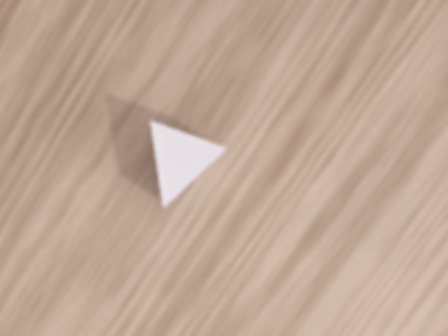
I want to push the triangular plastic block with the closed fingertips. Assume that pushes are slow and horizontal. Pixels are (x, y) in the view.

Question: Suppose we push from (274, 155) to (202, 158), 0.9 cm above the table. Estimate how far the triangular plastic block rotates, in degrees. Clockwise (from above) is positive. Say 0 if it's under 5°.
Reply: -32
